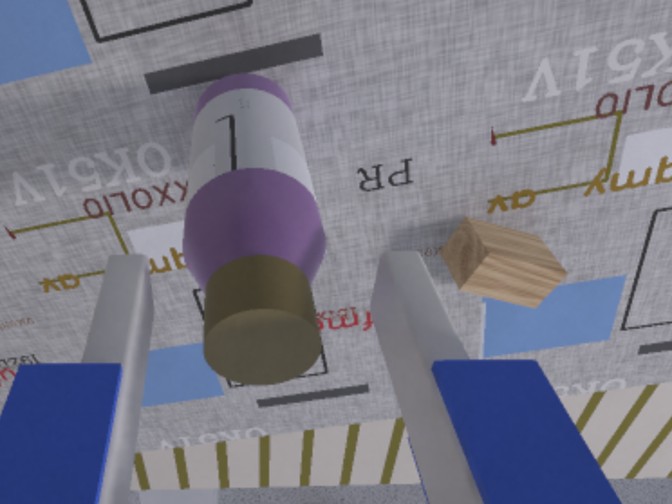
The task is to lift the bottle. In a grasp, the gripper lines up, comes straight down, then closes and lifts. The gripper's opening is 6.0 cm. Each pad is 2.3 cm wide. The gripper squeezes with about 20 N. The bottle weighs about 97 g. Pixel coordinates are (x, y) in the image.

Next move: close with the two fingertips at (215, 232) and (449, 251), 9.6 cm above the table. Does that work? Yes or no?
No
